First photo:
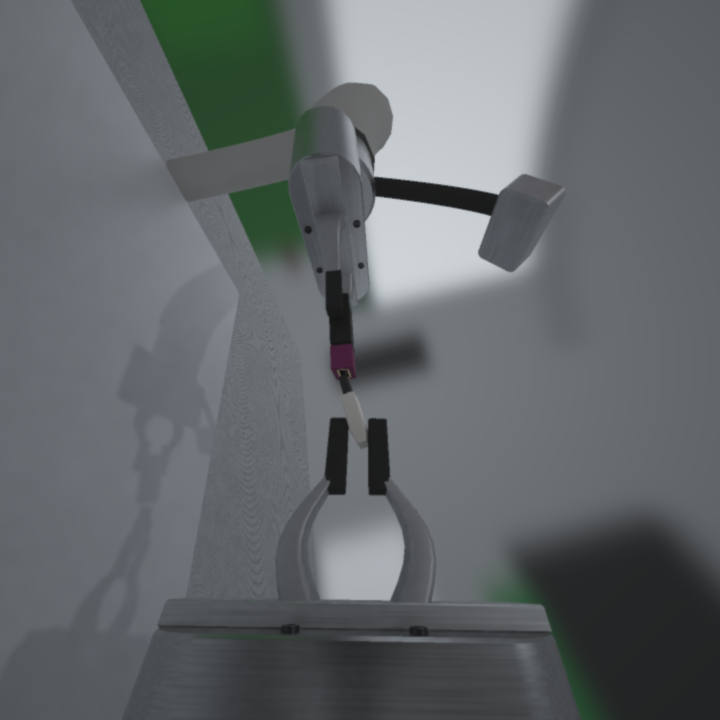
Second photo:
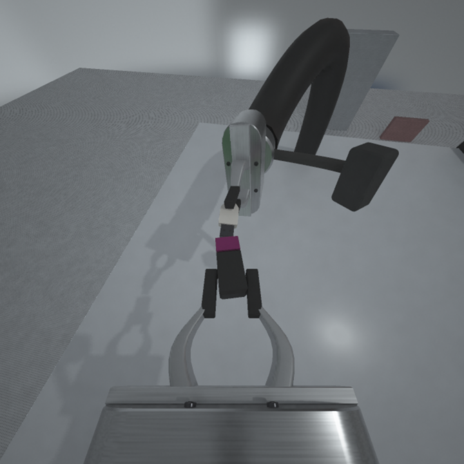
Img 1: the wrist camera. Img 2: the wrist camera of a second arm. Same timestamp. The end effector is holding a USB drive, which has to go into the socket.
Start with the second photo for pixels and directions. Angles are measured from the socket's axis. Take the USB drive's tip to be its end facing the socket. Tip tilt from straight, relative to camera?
13° away from the camera.

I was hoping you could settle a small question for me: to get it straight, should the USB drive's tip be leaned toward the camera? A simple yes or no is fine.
Yes

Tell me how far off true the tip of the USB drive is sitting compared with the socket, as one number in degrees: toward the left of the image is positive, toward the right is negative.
12°

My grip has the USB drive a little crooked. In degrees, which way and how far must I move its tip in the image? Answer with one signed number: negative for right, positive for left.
-12°
